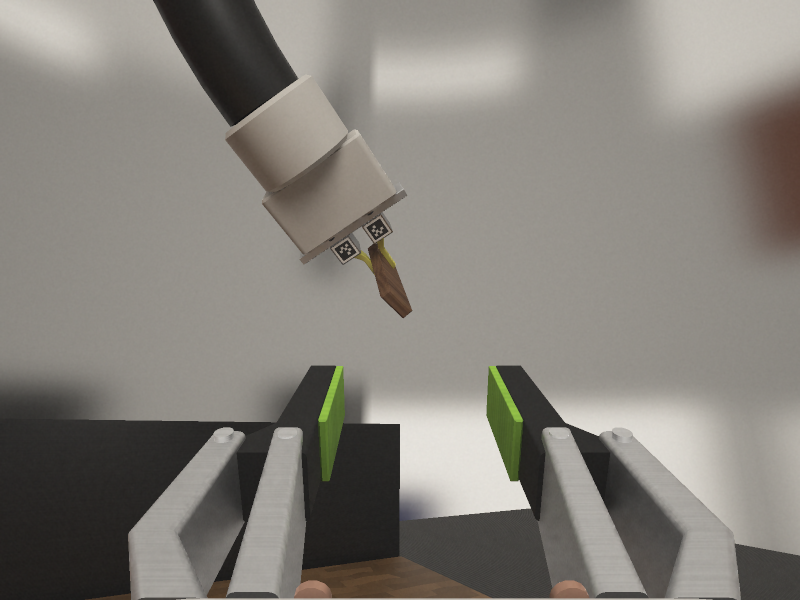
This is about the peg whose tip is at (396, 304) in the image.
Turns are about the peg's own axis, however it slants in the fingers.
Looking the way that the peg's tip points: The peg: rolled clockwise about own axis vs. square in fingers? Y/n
Yes
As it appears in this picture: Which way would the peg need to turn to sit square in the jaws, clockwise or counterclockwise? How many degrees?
Clockwise, 8°
